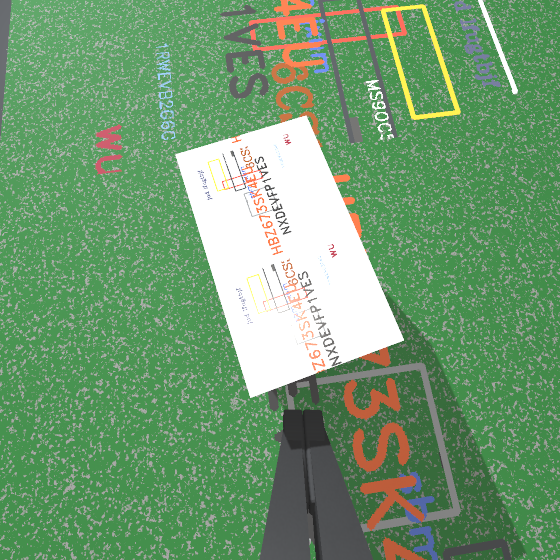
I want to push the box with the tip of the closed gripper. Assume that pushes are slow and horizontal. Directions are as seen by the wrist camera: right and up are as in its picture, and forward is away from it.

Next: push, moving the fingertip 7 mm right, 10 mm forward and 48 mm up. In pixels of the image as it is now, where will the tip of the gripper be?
[315, 306]

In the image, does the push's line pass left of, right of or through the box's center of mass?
Right of it

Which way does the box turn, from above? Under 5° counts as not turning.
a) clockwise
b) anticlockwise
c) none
b
